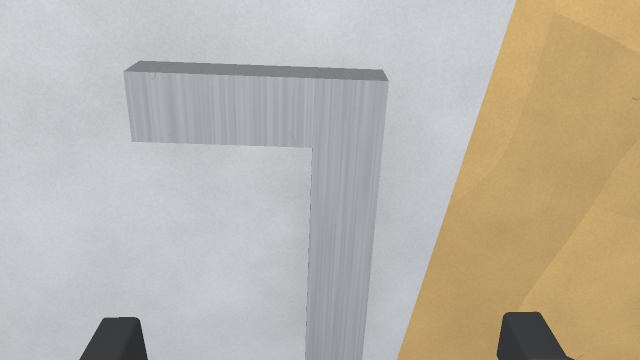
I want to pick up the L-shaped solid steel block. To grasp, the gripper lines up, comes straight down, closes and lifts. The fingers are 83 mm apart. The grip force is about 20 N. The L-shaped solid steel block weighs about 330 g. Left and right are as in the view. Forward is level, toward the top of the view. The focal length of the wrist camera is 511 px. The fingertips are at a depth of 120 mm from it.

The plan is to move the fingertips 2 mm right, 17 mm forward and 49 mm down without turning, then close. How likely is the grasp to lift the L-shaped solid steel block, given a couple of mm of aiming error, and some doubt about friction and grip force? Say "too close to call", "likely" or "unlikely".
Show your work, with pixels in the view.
Open fingertips: (193, 186) and (463, 182)
Their height above the table: 8 mm
Way in: clear.
The fingers overlap it by 6 mm from their tips.
Width at the pads: 19 mm
Once gripped, the pads press on it head-on.
Weight: about 330 g
Center of mass: (305, 193), 12 mm horizontally from the middle of where it's gripped
The pads can hold that.
Answer: likely
